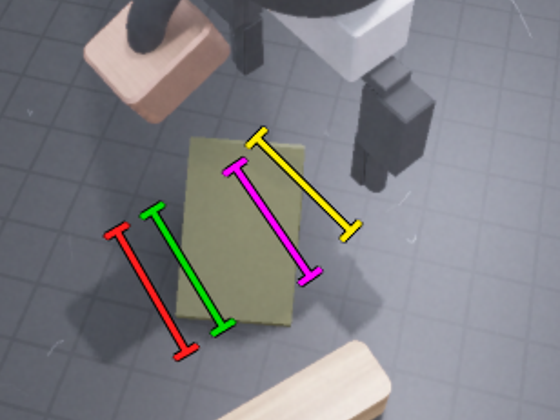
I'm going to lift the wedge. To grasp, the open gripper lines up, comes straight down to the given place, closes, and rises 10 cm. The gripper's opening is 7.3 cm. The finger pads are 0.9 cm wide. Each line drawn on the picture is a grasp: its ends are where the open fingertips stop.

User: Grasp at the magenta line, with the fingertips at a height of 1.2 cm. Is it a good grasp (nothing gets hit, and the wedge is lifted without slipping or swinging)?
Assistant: No
